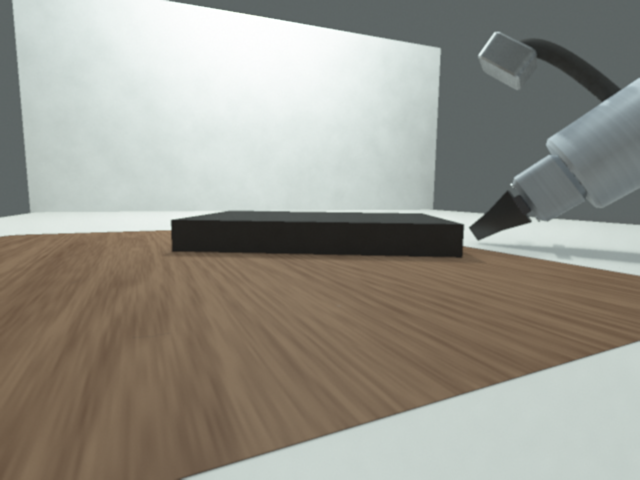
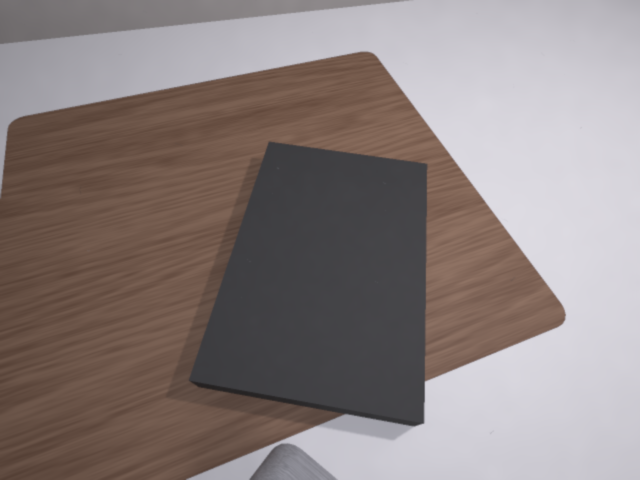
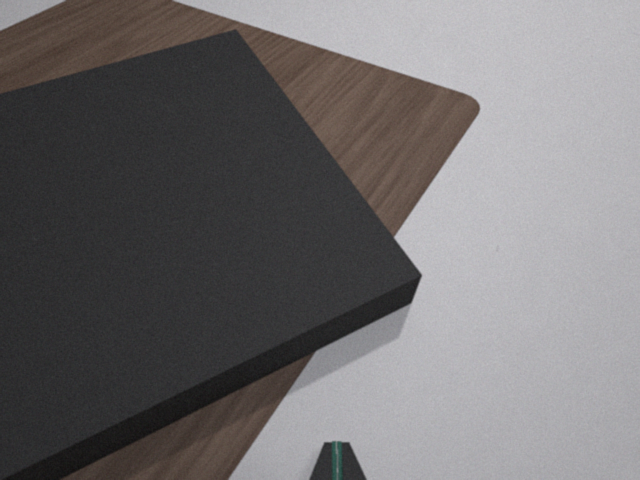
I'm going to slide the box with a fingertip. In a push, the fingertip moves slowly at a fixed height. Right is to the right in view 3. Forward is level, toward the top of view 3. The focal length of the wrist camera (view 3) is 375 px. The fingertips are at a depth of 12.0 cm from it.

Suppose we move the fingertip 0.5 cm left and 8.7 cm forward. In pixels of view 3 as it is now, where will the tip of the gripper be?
[321, 237]

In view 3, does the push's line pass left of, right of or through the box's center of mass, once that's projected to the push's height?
Right of it

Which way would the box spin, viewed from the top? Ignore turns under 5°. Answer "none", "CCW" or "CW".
CCW

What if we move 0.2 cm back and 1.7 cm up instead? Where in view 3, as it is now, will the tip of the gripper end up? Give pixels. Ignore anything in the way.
[337, 462]

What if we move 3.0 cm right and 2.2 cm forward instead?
[421, 385]

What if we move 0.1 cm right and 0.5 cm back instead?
[341, 478]
